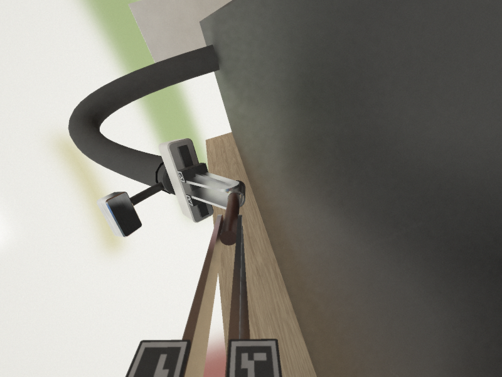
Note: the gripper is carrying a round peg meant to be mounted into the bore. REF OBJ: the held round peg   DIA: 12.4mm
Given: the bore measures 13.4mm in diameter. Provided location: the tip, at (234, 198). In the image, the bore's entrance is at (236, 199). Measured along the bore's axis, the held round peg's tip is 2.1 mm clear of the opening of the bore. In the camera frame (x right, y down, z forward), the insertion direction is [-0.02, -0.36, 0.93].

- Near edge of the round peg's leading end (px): (235, 192)
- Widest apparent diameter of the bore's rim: 13 px
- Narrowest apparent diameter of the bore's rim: 11 px
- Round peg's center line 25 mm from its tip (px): (232, 208)
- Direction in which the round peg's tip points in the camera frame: [-0.02, -0.36, 0.93]
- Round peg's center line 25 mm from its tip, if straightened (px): (232, 208)
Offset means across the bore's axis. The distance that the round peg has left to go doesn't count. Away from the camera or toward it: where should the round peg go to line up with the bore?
Away from it
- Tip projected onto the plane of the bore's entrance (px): (234, 197)
